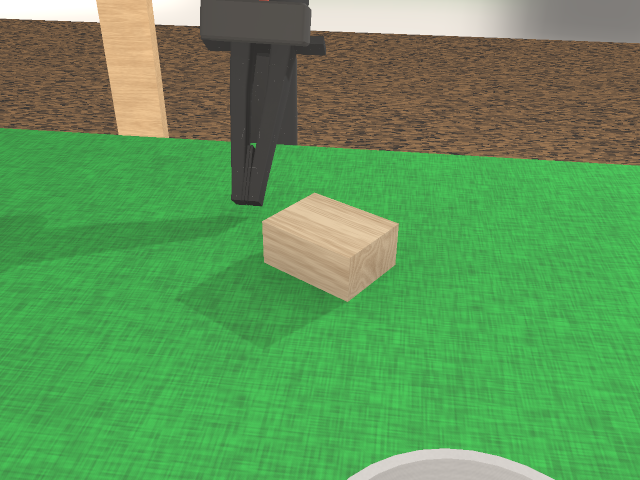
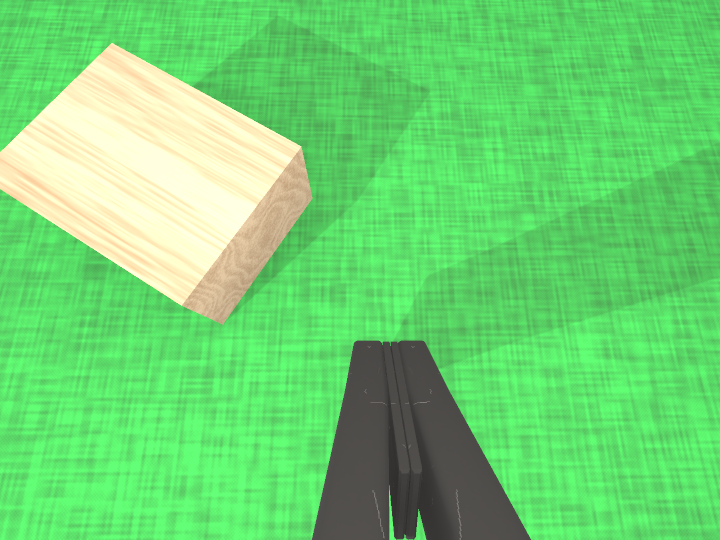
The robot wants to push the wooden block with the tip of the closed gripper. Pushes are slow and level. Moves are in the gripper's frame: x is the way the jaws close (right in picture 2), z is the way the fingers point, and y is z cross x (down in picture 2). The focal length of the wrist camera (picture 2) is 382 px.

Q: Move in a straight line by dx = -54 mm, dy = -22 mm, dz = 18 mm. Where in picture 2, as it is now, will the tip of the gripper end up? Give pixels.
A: (199, 269)

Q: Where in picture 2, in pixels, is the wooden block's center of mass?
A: (169, 188)

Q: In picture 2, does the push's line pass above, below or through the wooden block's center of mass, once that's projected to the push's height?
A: Below it

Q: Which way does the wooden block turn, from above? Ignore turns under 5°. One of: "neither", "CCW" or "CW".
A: CW
